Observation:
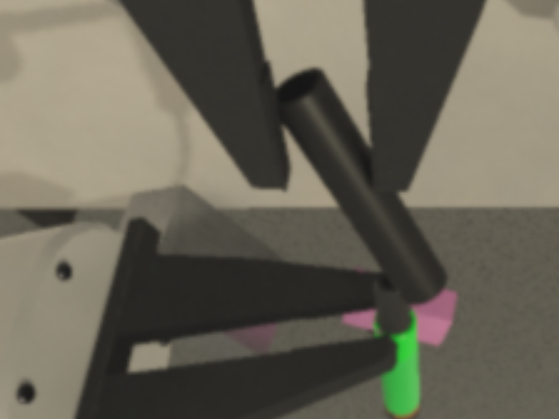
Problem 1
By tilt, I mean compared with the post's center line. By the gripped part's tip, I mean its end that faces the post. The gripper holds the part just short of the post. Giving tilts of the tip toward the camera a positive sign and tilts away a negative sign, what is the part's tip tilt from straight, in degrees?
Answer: +18°
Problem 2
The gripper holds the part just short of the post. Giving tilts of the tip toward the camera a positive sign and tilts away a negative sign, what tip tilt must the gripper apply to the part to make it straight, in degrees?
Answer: -18°
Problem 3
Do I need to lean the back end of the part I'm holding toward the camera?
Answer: Yes.
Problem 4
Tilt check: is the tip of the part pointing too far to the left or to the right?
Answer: right
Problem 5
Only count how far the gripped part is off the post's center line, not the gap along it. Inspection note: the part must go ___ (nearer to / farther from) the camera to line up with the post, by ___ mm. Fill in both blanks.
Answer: Farther from, 5.2 mm
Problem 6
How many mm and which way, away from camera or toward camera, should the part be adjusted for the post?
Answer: 5.2 mm away from the camera.
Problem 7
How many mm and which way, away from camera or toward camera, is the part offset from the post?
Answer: 5.2 mm toward the camera.
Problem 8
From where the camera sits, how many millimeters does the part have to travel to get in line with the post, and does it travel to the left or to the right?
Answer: 7.2 mm, to the left
